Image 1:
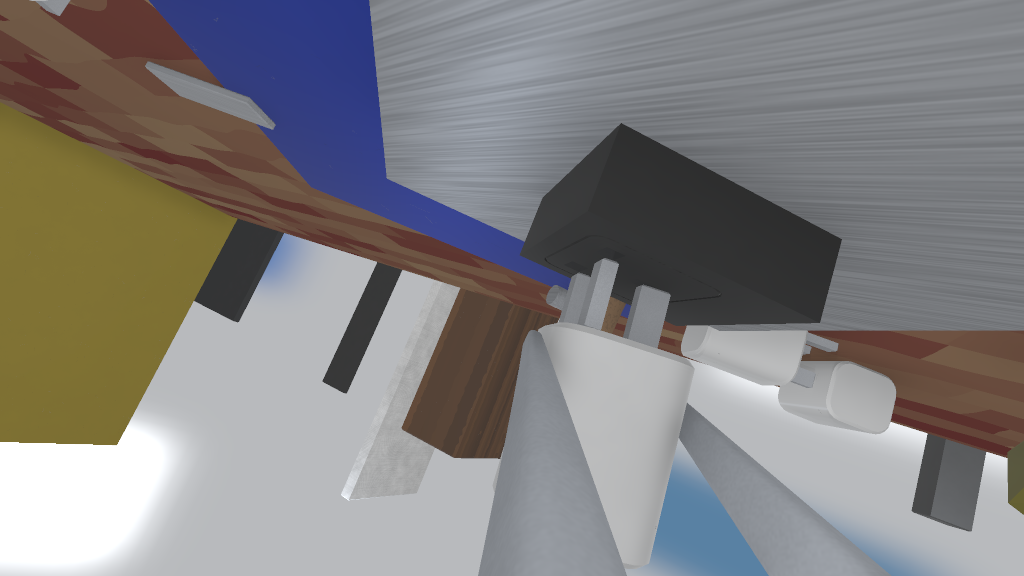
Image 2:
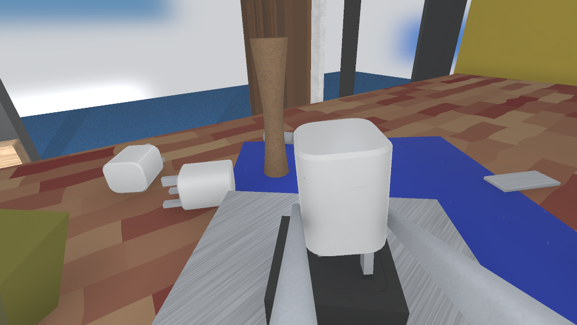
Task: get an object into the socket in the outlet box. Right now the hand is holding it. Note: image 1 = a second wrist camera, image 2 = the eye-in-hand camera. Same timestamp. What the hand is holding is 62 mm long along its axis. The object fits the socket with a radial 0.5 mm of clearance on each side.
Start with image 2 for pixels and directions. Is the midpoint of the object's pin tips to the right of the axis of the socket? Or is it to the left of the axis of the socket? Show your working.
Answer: Tip at (340, 252), socket at (343, 252)
Gap along the axis ≈ 1.0 mm
Pushed straight in, it lands at (340, 254)
Its miss has a component of 2.4 px left
Scale that way ≈ 2.09 px/mm
Offset = 2.4 / 2.09 = 1.1 mm
Answer: Left

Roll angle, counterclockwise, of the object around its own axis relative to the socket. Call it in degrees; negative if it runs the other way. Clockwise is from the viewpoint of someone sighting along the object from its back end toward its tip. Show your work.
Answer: Across its tip, its midline runs from (317, 254) to (364, 250)
Matched to the socket, that would run from (317, 252) to (365, 252)
So it's rolled about 6° counterclockwise
Answer: 6

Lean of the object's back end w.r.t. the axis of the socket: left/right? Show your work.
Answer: Tip at (340, 252)
50 mm back along its center line: (338, 161)
If it were straight, that would be at (348, 161)
The difference has a component of 10.2 px left
At about 2.52 px/mm, that's 10.2 / 2.52 = 4.0 mm
Its back end leans asin(4.0 / 50) = 5° that way, so its tip points right
Answer: Left
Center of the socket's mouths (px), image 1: (622, 275)
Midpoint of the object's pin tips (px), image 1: (627, 280)
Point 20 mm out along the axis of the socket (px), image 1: (597, 346)
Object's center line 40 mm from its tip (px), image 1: (586, 432)
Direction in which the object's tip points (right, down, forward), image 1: [0.29, -0.94, 0.16]
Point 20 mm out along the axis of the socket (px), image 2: (346, 220)
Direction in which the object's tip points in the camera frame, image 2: [0.11, 0.89, 0.43]
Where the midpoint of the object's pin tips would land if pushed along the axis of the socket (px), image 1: (628, 276)
